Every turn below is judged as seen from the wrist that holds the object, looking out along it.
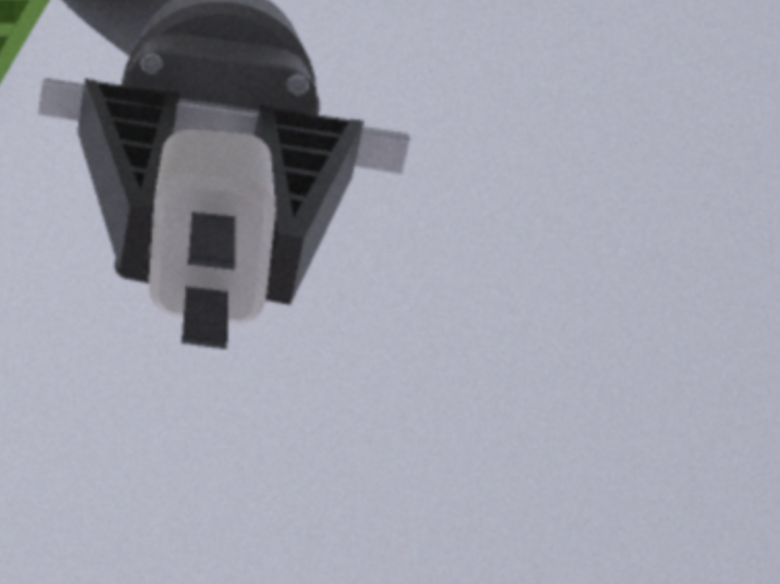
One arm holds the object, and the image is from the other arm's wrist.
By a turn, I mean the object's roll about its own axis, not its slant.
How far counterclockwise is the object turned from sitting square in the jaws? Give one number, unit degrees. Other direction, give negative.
-5
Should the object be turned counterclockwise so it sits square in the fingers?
yes
